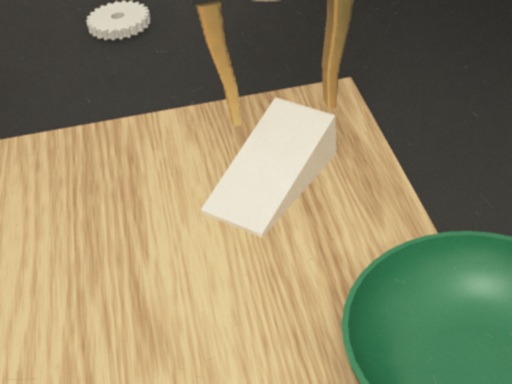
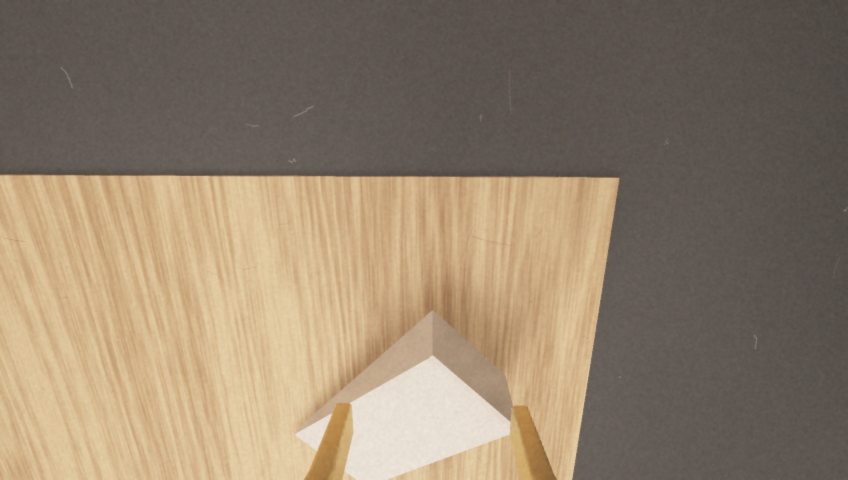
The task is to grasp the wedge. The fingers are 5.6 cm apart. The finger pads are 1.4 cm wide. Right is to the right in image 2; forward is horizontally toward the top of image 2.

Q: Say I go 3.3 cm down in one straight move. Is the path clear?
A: No
